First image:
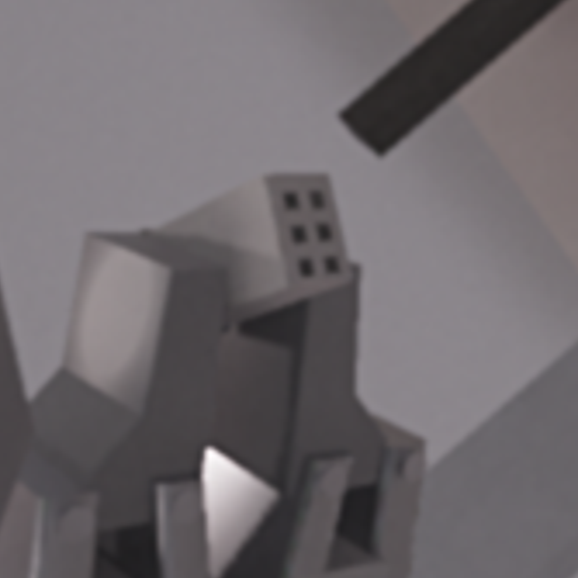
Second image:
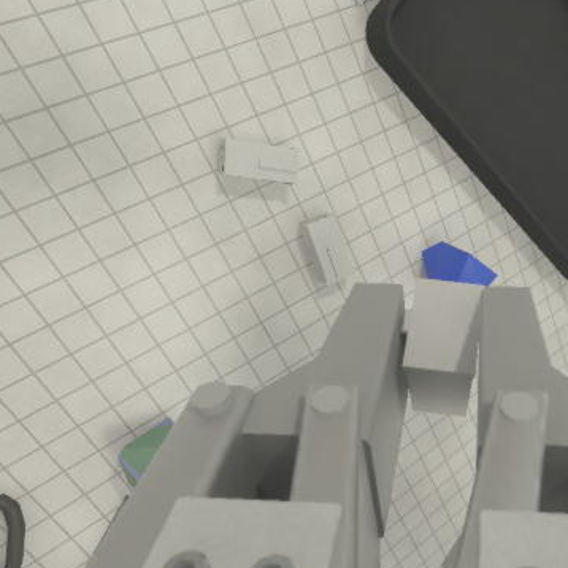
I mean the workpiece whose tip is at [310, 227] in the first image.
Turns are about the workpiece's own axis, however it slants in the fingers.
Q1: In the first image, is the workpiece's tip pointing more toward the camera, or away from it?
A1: toward
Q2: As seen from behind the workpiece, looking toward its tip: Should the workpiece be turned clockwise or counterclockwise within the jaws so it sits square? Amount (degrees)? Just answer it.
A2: 4.0° counterclockwise
